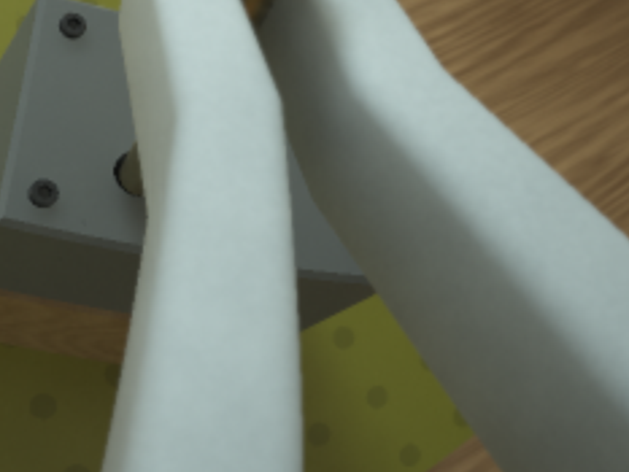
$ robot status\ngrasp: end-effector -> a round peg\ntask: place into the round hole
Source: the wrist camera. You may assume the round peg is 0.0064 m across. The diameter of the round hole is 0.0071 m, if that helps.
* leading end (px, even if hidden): (141, 176)
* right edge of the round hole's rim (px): (161, 172)
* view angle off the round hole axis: 29°
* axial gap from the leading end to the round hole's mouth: 1 mm
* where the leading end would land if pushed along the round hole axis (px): (138, 179)
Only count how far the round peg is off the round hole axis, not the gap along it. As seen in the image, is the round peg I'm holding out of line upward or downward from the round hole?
downward
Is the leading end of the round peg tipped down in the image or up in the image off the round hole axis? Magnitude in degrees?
Unclear from this view: somewhere between 3° up and 25° down. A closer look or another angle would help.
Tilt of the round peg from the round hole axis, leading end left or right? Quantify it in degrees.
Hard to tell from this view: somewhere between 13° left and 15° right. A closer look or another angle would help.
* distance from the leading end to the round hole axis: 1 mm
